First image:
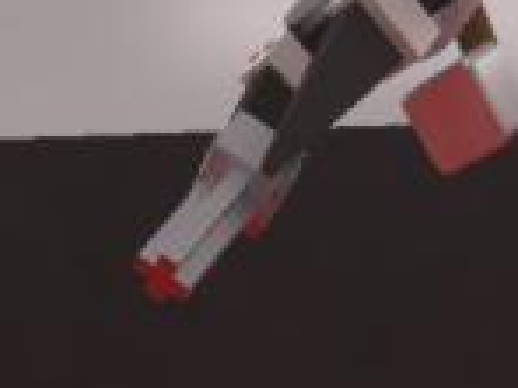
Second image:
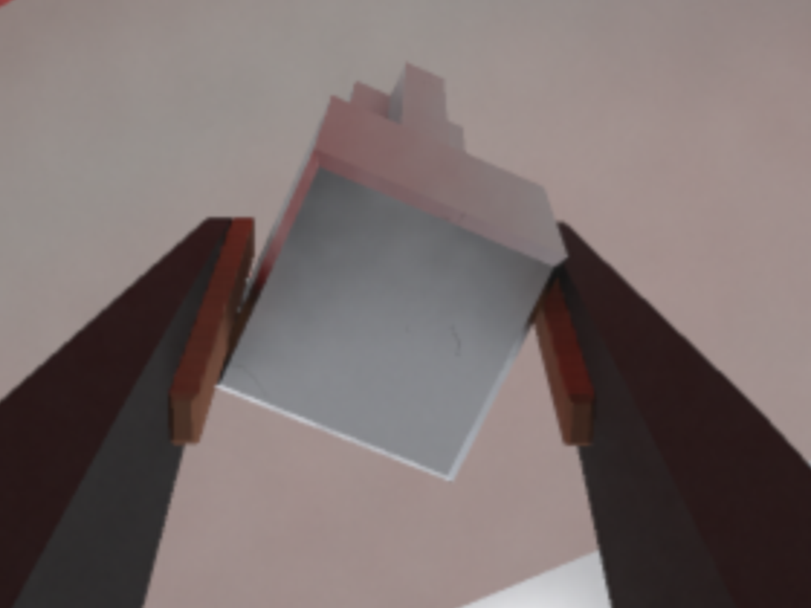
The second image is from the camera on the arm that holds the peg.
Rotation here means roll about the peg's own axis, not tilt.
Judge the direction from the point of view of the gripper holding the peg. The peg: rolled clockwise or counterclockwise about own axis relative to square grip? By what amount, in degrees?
clockwise, 23°

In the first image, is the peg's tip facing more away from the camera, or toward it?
toward
